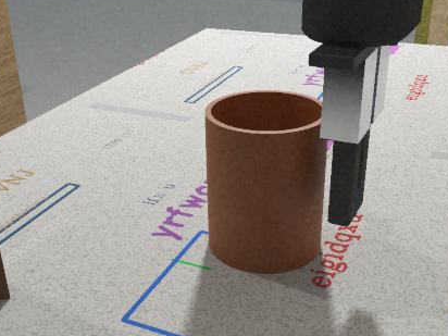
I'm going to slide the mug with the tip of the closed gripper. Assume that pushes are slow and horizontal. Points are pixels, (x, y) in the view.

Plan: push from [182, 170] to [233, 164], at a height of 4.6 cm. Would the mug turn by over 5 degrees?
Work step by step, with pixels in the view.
In the view, it goes mostly right.
The center of mass is at [269, 183]. Projected to the push's height, it's at [269, 172].
The push's line passes above the center of mass.
Pushing right, above the center of mass, turns it clockwise.
Answer: Yes
